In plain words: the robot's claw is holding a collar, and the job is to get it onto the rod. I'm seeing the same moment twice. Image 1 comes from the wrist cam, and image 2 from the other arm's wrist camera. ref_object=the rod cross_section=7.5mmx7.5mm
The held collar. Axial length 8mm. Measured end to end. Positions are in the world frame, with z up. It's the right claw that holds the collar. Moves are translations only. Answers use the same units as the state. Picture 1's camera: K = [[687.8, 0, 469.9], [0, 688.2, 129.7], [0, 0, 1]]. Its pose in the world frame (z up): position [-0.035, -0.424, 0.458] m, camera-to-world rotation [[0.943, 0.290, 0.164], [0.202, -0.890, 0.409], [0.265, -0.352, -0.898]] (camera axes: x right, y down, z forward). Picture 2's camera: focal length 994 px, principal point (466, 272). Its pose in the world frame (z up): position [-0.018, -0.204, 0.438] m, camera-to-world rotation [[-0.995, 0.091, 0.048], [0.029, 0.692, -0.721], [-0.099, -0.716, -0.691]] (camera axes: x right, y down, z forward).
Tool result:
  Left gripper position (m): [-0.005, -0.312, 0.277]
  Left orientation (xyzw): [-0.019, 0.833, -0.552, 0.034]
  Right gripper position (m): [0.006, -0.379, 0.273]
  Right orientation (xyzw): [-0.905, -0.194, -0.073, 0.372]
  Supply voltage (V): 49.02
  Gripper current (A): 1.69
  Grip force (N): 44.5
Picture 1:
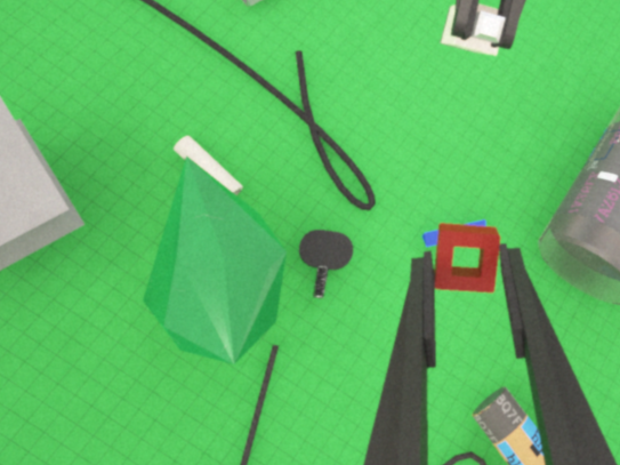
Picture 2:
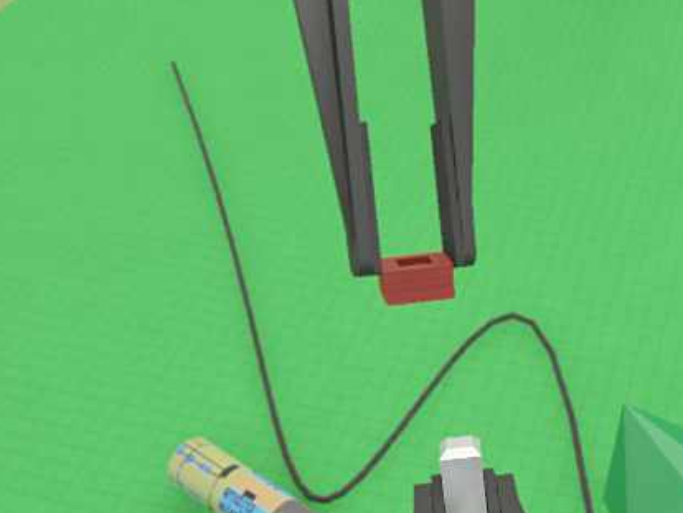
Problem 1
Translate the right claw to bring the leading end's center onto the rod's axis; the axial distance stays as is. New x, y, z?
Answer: [-0.005, -0.323, 0.304]

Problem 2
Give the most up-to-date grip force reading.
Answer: 44.5 N
